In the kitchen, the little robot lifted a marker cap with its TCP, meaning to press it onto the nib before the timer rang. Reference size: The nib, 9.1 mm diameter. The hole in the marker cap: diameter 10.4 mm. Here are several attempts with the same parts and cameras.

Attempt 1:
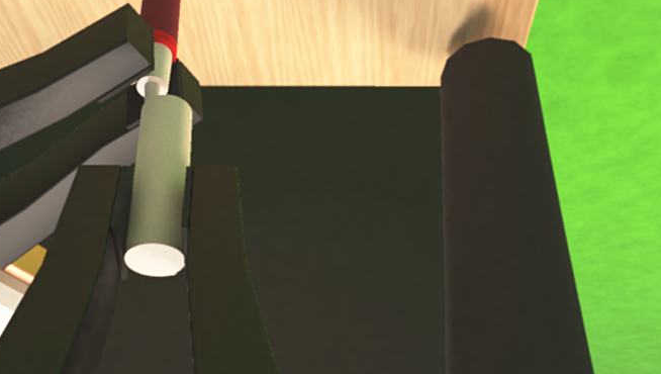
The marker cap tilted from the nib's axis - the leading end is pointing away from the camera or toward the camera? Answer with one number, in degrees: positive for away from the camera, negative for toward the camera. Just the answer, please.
0.0
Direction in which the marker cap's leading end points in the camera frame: [-0.01, -0.80, 0.60]
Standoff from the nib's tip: 0.2 mm

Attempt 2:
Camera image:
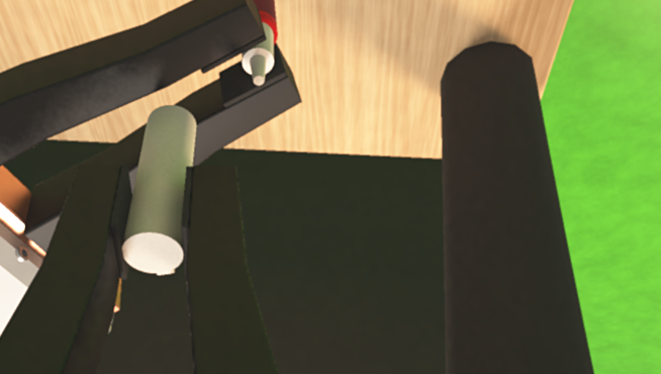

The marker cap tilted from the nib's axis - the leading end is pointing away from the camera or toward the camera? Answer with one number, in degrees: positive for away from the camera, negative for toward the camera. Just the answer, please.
0.0

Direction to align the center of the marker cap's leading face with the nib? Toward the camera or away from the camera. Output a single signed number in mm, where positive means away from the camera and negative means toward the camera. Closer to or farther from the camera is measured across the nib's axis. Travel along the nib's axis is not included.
-14.0
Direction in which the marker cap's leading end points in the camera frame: [0.02, -0.70, 0.72]
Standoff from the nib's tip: 1.1 mm

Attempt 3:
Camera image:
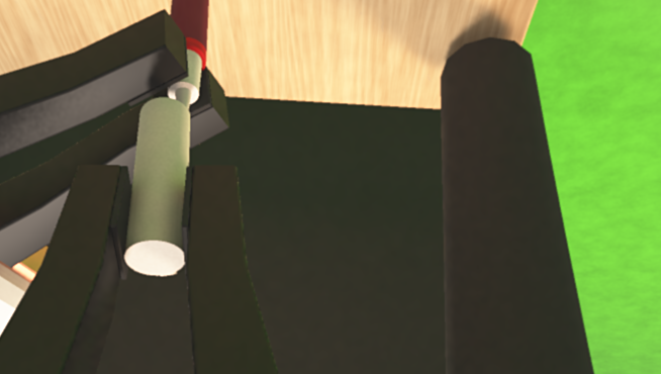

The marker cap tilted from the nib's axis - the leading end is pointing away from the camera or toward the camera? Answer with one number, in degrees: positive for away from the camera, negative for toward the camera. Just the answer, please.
1.6
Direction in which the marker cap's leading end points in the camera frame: [-0.02, -0.77, 0.64]
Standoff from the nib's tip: 0.4 mm

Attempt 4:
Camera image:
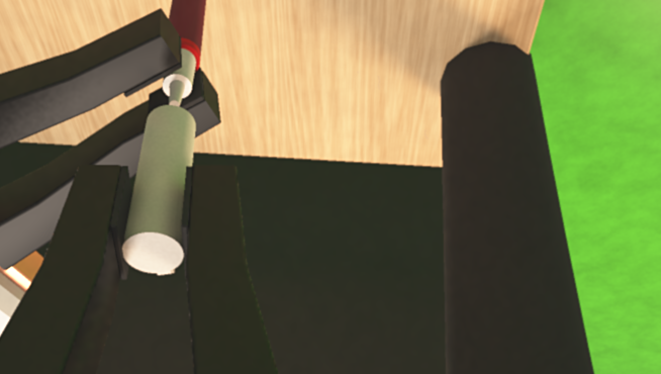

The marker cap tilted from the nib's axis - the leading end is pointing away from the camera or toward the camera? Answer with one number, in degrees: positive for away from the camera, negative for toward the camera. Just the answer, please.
0.2

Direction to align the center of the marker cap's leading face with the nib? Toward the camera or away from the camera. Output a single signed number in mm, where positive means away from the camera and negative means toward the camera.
-0.5
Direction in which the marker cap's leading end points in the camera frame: [0.01, -0.70, 0.72]
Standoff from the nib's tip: 8.4 mm

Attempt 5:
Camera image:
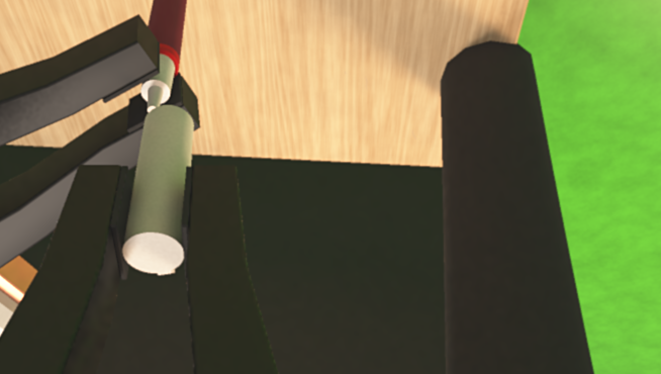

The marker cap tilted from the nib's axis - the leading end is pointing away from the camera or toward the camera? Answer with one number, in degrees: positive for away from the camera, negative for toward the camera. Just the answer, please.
0.1

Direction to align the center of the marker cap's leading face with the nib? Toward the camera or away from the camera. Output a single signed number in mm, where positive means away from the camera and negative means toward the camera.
2.4
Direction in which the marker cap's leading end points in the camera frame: [0.00, -0.70, 0.72]
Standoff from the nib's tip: 8.3 mm

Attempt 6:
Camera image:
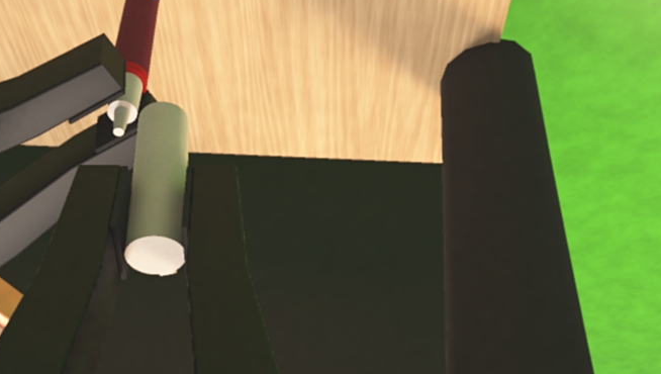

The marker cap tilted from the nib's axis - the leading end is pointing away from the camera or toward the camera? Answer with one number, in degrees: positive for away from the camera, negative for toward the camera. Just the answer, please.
-1.2

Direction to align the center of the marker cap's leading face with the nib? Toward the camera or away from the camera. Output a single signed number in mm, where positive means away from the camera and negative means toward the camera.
7.9
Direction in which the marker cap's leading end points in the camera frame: [-0.04, -0.73, 0.68]
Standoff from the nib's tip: 2.1 mm

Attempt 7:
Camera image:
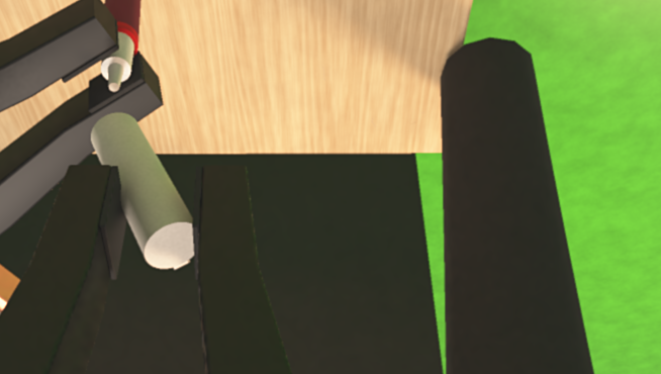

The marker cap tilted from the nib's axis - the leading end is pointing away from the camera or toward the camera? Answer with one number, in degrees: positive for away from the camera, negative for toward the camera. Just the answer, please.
6.3

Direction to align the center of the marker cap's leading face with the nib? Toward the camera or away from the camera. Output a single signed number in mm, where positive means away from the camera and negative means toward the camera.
-5.8
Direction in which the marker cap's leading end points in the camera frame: [-0.41, -0.61, 0.68]
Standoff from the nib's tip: 12.7 mm

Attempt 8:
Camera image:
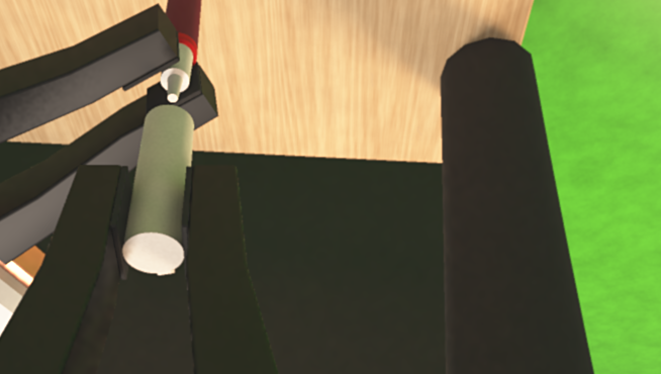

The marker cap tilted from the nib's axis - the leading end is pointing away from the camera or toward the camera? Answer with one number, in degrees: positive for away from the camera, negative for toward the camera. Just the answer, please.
0.0

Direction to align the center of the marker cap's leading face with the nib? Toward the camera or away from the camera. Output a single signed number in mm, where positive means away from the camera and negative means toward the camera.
0.0
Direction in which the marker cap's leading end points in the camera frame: [0.00, -0.70, 0.71]
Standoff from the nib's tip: 12.0 mm
